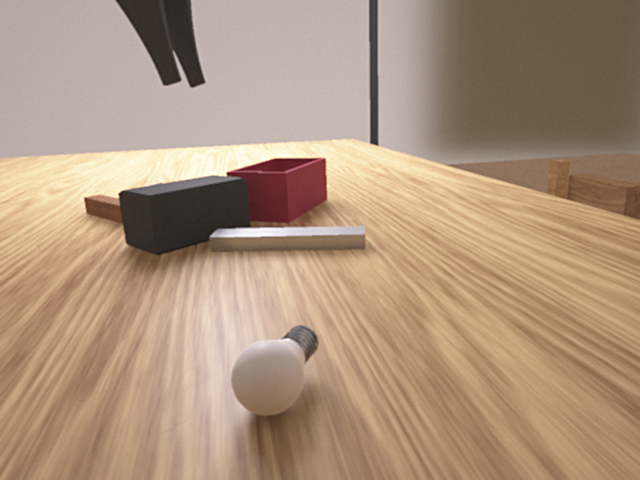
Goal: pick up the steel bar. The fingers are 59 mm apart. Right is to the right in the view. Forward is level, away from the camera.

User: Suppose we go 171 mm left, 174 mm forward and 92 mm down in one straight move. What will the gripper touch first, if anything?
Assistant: Nothing
